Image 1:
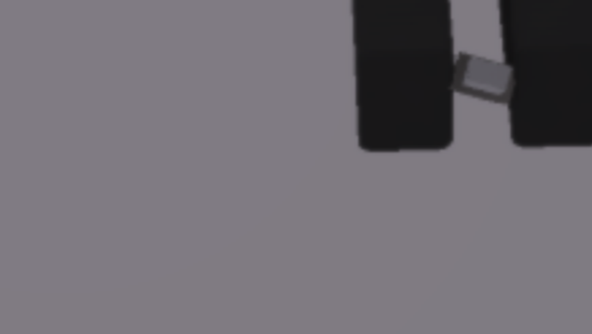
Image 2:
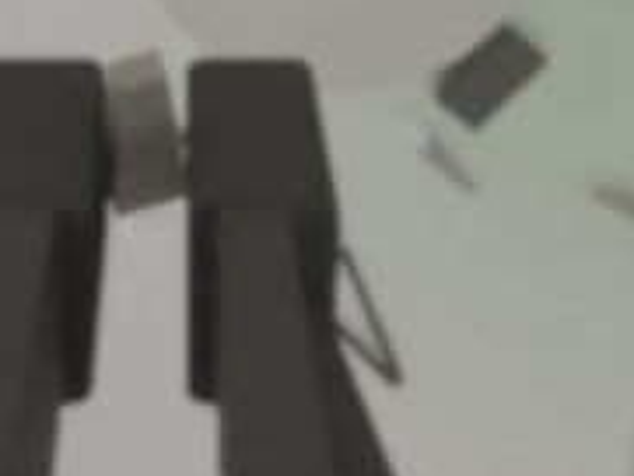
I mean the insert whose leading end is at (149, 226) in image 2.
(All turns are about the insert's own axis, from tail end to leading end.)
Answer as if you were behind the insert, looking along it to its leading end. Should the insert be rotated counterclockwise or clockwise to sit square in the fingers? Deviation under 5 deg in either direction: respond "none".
Clockwise

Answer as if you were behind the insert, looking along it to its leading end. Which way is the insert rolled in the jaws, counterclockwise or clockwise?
Counterclockwise
